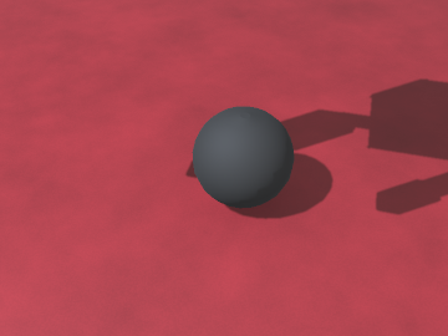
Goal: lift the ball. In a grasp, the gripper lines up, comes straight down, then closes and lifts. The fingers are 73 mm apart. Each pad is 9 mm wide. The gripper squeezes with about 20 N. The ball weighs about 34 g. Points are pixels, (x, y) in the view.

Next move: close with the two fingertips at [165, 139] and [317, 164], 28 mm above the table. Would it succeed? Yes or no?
Yes
